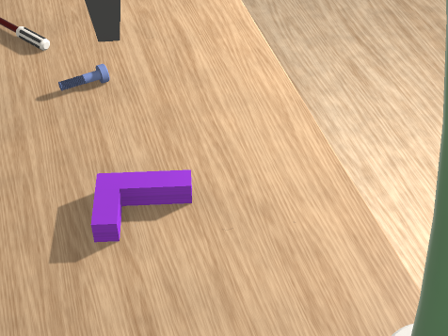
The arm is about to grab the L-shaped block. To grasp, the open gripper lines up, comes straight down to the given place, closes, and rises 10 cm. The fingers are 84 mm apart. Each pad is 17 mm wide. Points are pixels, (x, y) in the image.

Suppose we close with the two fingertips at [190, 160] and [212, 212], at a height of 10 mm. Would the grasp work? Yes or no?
No
